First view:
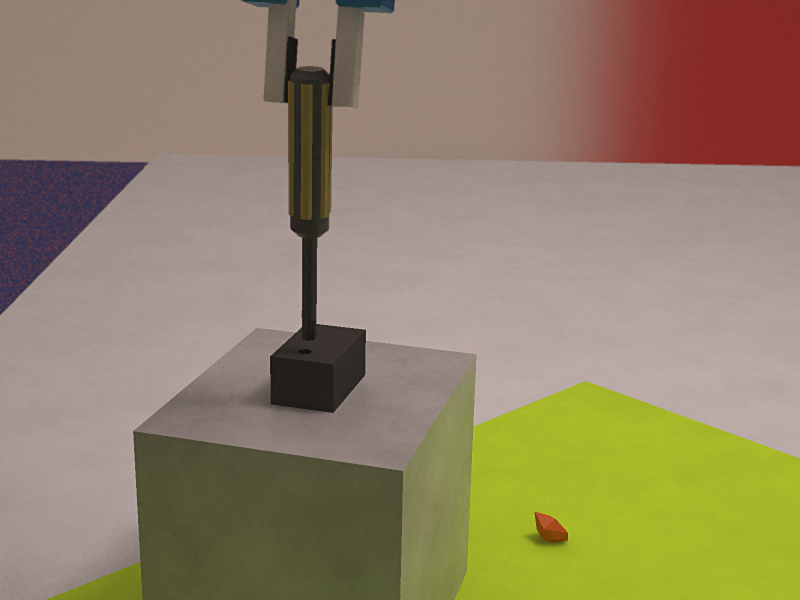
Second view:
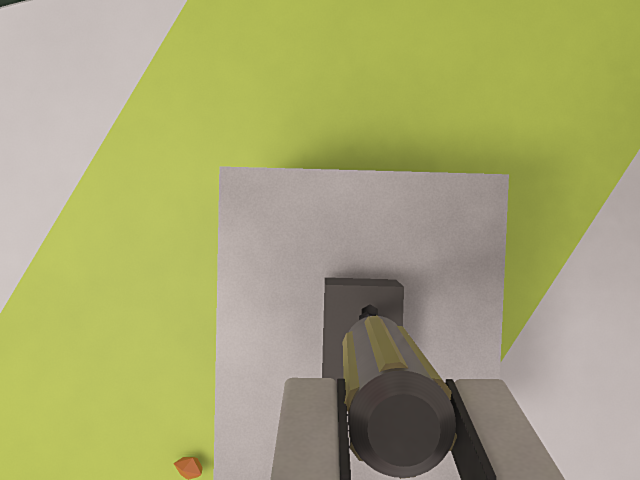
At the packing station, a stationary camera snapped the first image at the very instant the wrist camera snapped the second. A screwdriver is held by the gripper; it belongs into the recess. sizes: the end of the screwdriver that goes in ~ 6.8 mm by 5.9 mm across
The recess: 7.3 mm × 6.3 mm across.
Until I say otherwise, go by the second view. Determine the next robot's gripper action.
Tilt the screwdriver's back end 3° toward the bottom of the picture, pivoting on its leading end. Shift the screwdriver 1.6 mm to the right and 1.4 mm toward the top of the picture. Then push it straight in.
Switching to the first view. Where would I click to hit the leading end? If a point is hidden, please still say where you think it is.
(309, 338)
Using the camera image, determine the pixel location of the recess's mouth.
(304, 351)
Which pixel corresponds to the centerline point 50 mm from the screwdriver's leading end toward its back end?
(309, 235)
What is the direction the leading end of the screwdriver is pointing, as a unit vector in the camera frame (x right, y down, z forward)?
[-0.03, 0.93, 0.37]
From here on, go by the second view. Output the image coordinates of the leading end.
(366, 320)
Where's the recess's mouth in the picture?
(369, 313)
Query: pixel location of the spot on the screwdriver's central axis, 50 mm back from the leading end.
(374, 344)
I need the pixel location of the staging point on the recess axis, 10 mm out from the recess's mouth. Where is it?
(371, 318)
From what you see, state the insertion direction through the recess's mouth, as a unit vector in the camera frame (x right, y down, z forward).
[0.01, -0.05, 1.00]
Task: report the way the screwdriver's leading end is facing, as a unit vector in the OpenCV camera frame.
[0.04, 0.00, 1.00]
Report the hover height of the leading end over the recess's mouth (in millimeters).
6.3 mm
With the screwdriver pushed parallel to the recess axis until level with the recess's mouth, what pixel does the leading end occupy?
(365, 317)
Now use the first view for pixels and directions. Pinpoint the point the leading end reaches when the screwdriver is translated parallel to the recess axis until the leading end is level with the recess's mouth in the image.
(309, 351)
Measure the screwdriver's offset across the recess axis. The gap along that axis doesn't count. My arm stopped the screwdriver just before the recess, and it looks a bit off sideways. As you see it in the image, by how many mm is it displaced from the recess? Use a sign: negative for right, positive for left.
-2.0 mm
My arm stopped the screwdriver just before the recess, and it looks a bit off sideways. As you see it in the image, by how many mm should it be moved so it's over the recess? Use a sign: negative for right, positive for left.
+2.0 mm
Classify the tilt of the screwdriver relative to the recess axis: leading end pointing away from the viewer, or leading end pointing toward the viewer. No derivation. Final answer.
Away
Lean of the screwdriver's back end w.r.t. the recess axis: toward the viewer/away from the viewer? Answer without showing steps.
Toward
